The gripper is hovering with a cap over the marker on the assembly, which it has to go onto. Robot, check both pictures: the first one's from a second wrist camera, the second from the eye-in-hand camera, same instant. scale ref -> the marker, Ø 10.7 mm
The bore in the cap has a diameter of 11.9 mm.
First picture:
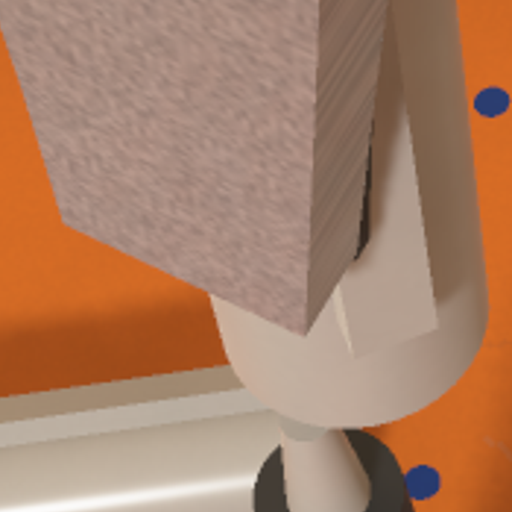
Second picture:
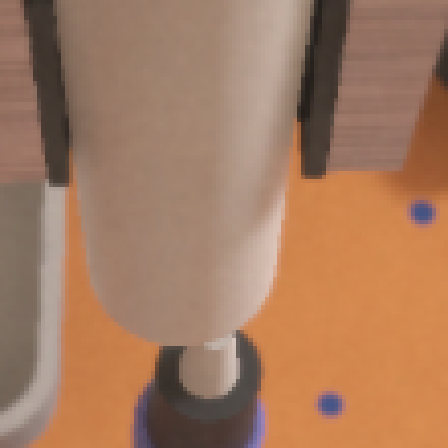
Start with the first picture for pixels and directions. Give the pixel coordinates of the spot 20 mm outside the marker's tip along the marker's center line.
x=249, y=229
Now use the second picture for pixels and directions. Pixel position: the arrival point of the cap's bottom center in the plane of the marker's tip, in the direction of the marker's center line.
x=176, y=299
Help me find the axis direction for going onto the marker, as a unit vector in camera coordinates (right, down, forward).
[-0.03, 0.24, 0.97]
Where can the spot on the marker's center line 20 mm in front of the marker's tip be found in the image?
x=232, y=233
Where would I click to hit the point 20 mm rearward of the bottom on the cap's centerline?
x=182, y=143
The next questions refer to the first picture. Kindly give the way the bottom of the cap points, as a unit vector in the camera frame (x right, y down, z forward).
[0.14, 0.42, 0.90]
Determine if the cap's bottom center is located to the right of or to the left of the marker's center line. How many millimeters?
4.3 mm right
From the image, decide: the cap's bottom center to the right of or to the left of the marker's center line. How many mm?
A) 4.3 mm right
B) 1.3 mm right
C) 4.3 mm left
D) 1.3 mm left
A
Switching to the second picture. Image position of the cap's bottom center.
x=181, y=259
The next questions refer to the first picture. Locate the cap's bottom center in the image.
x=355, y=314
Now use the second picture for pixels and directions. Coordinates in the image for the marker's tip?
x=215, y=331
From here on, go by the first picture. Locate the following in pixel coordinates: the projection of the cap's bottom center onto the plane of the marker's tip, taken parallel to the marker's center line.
x=373, y=391
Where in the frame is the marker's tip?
x=305, y=418
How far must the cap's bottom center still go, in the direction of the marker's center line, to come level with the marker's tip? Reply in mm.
8.6 mm
